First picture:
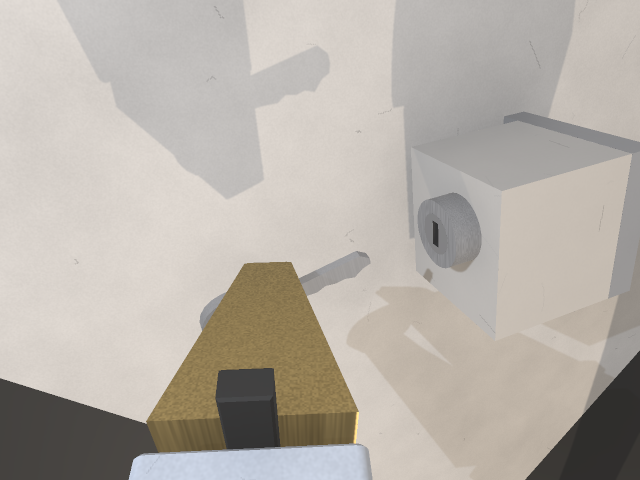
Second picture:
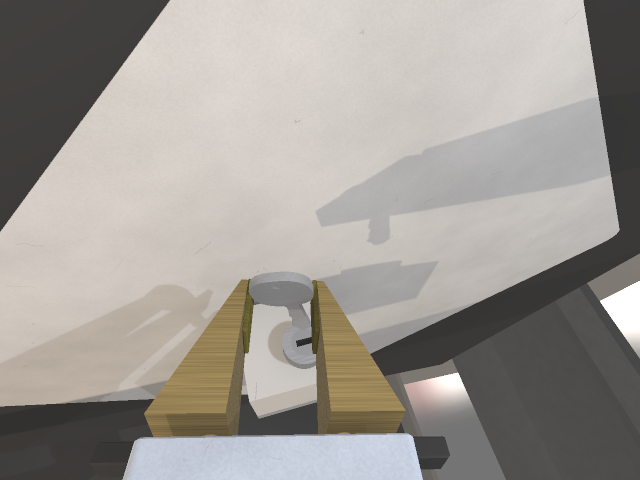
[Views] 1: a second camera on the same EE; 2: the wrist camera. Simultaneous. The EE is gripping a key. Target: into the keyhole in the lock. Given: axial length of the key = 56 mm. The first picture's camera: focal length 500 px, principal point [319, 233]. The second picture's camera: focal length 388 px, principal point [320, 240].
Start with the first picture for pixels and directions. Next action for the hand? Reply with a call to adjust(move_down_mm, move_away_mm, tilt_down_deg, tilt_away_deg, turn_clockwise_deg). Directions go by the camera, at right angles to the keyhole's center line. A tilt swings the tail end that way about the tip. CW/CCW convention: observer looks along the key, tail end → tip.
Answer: adjust(-1.1, -0.3, -9, -7, -14)
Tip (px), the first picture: [368, 258]
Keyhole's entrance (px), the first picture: [435, 234]
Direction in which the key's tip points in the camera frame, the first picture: [0.90, -0.42, 0.14]
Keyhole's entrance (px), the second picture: [304, 341]
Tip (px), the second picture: [303, 326]
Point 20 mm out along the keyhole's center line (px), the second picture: [305, 329]
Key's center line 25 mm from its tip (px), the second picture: [292, 308]
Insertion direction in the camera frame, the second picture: [-0.05, 0.54, 0.84]
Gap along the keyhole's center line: 25.1 mm
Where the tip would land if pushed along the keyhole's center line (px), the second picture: [302, 342]
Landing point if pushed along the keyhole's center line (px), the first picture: [436, 237]
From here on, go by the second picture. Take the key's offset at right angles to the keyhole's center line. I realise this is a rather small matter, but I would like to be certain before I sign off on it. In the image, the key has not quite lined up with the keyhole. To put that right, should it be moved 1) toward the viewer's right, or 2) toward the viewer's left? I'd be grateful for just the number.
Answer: 1
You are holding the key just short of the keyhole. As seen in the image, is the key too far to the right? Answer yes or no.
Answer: No
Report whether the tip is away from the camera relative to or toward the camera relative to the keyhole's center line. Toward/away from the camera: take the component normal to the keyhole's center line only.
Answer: Toward
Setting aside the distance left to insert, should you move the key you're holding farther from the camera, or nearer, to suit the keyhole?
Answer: Farther
